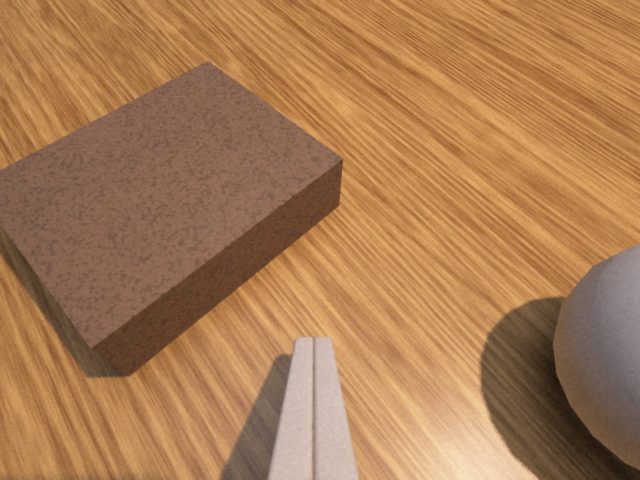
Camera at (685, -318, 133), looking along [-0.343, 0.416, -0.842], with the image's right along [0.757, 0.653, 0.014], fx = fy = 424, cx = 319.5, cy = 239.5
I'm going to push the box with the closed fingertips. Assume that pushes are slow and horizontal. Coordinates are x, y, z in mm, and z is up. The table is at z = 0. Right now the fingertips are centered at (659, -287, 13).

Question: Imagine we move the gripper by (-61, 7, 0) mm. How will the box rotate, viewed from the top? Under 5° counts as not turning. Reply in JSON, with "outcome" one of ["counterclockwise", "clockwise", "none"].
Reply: {"outcome": "none"}
